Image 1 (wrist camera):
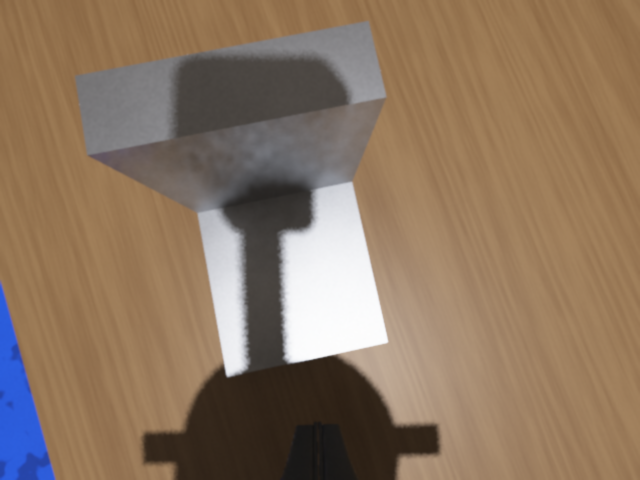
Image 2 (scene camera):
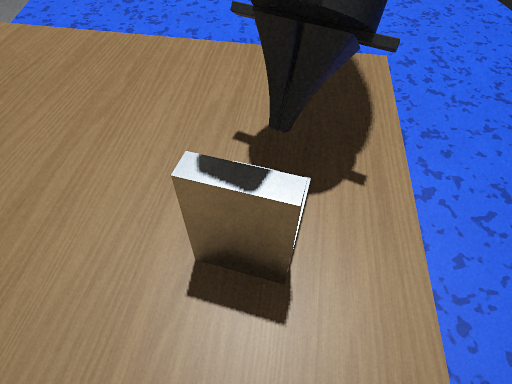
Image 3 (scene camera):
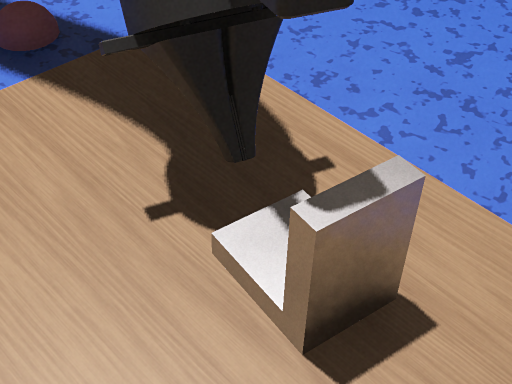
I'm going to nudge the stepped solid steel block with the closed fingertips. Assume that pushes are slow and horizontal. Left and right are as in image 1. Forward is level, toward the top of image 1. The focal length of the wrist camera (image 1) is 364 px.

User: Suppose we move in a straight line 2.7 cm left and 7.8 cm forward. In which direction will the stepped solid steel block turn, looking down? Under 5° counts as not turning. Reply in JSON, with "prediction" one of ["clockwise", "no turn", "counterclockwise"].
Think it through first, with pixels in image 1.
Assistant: The push goes from (318, 436) to (223, 151).
In image 1, it goes mostly up.
The center of mass is at (275, 211). Projected to the push's height, it's at (272, 205).
The push's line passes left of the center of mass.
Pushing up, left of the center of mass, turns it clockwise.
Answer: {"prediction": "clockwise"}

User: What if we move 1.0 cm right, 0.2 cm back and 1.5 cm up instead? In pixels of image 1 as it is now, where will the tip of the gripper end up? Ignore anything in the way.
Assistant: (362, 473)

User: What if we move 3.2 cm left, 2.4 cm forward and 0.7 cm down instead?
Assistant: (207, 340)
